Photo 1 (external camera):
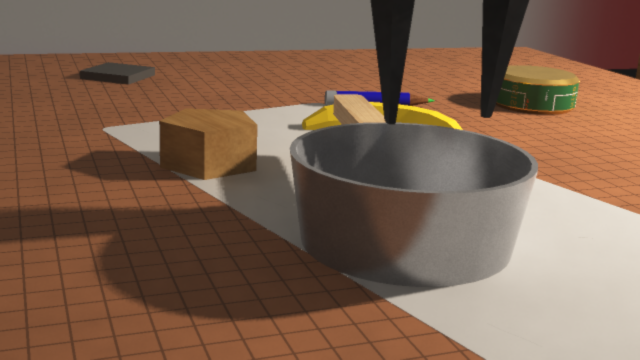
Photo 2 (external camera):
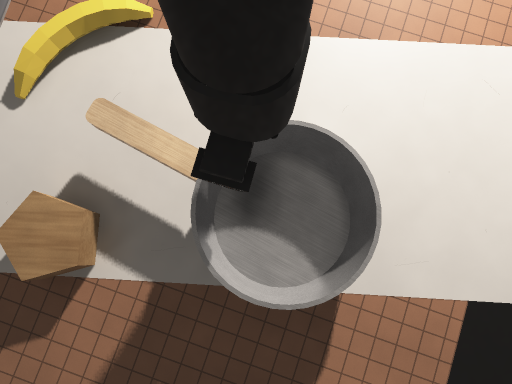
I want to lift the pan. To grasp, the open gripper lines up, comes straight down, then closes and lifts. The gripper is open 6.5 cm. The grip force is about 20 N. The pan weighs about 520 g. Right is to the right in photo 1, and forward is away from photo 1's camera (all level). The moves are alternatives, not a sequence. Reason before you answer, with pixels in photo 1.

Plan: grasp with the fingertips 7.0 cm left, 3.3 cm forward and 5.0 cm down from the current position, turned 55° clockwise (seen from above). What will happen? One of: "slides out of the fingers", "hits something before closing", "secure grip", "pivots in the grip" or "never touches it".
Open fingertips: [283, 165] and [365, 184]
Their height above the table: 1.1 cm
Way in: a finger hits the pan at [370, 123].
Answer: hits something before closing

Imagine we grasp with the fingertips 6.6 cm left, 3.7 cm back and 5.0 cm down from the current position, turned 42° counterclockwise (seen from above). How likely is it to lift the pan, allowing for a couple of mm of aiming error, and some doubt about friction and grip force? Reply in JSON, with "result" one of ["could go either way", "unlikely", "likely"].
Open fingertips: [307, 229] and [351, 196]
Their height above the table: 1.1 cm
Way in: a finger hits the pan at [300, 156].
Answer: {"result": "unlikely"}

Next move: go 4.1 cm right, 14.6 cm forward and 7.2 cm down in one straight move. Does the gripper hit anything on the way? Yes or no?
Path of the gripper's tip: [439, 120] to [456, 164]
Height above the table: 6.1 cm to -1.1 cm
After 2.7 cm, a finger hits the pan at [397, 129].
Answer: Yes
